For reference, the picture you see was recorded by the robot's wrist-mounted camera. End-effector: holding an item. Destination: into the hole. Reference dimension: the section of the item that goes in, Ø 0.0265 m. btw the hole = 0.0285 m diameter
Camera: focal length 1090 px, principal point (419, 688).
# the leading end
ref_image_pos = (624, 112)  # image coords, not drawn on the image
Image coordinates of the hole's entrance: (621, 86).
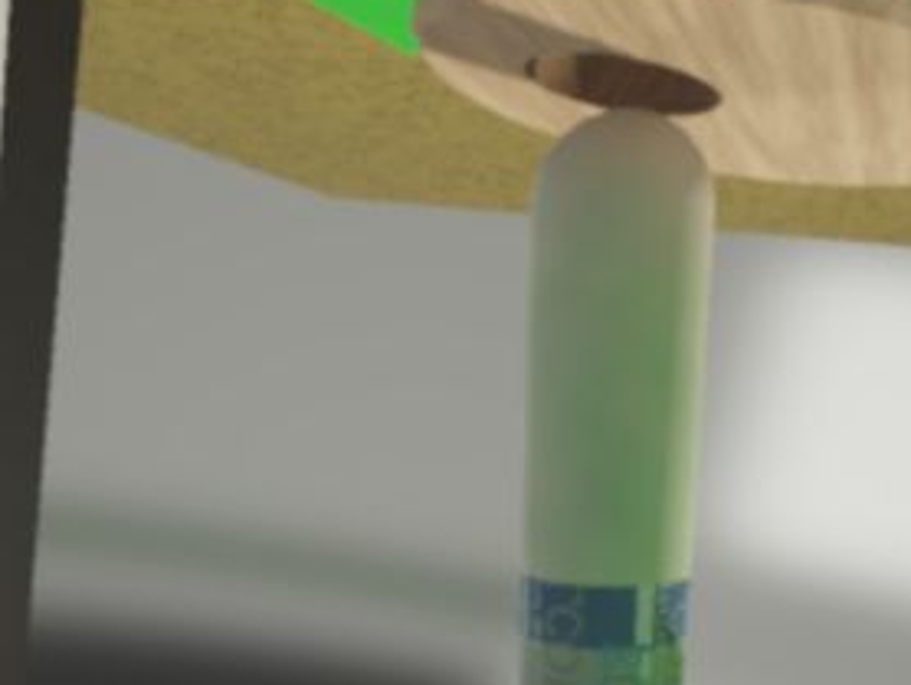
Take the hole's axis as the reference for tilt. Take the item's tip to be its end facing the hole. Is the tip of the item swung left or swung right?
It's swung left.
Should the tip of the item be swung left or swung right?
It should be swung right.
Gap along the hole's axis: 3.3 mm
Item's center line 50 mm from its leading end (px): (608, 470)
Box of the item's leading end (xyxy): [605, 107, 643, 116]
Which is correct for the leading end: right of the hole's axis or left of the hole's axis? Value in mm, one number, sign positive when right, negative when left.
1.1
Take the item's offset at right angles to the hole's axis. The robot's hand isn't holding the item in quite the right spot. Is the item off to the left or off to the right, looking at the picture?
It's off to the right.
